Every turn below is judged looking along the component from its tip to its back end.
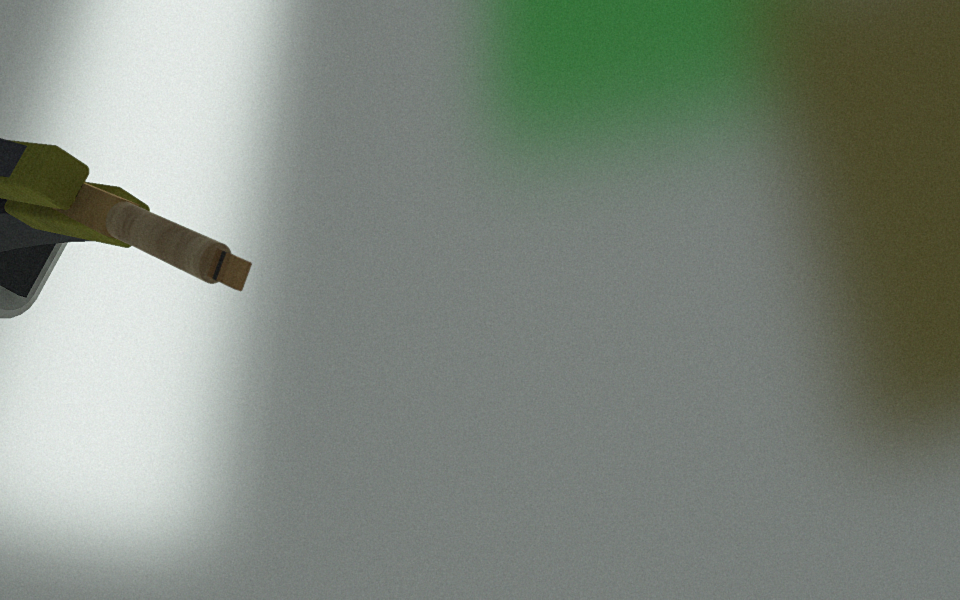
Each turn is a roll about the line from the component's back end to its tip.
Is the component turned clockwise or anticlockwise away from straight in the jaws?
Anticlockwise
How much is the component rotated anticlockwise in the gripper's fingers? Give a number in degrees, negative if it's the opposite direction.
13
